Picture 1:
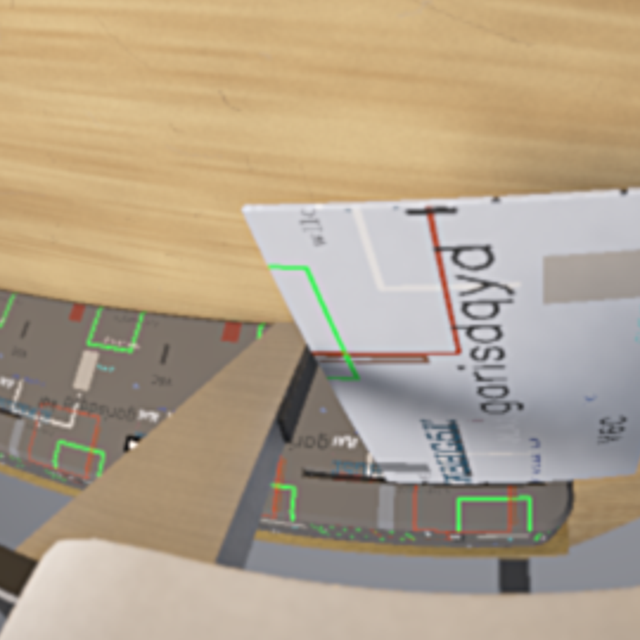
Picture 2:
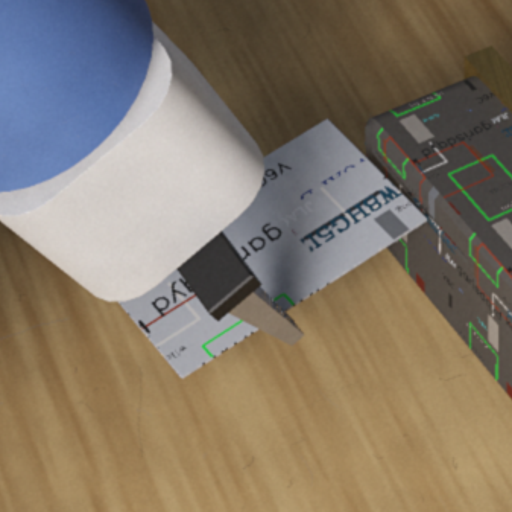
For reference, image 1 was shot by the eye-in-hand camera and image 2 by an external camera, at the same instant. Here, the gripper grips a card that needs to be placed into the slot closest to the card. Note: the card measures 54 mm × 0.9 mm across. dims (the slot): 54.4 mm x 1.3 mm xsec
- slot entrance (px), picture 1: x=422, y=480
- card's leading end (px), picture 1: x=510, y=480
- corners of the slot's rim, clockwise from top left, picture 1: x=309, y=470, x=540, y=477, x=540, y=483, x=308, y=475
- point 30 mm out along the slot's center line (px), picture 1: x=405, y=447
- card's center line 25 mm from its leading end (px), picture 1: x=504, y=436
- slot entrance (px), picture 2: x=418, y=204
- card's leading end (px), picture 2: x=376, y=168
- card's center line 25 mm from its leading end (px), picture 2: x=308, y=210
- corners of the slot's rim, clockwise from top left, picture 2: x=374, y=151, x=464, y=255, x=464, y=259, x=374, y=154
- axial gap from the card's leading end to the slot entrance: 3.2 mm
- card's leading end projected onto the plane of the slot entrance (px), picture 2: x=385, y=164
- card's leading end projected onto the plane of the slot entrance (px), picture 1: x=510, y=483
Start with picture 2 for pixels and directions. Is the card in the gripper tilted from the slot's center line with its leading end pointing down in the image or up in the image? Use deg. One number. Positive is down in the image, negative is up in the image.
-9
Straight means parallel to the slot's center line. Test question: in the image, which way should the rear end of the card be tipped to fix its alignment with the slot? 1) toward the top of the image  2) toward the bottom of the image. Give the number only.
1
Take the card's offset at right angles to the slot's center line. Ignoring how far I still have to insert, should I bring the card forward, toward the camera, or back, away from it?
I should bring it forward.
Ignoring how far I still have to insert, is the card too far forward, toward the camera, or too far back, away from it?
It's too far back.
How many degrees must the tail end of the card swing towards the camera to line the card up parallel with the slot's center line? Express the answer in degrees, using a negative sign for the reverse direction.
+4
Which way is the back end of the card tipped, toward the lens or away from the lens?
Away from the lens
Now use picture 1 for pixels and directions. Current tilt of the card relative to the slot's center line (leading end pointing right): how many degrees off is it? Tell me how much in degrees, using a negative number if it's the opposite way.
+4
